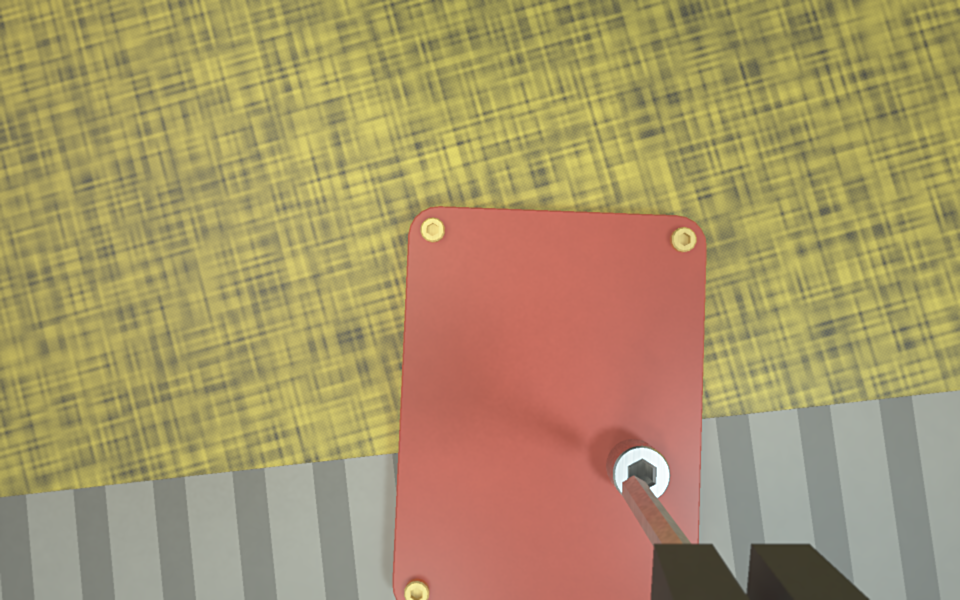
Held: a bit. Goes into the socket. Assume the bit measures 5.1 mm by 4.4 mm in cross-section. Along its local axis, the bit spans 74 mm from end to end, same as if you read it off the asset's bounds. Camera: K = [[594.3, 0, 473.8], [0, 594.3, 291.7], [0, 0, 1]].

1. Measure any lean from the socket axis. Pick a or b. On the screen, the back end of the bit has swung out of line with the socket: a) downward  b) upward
a
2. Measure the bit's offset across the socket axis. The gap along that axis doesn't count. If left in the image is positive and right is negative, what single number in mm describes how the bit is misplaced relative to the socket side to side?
+3.7 mm
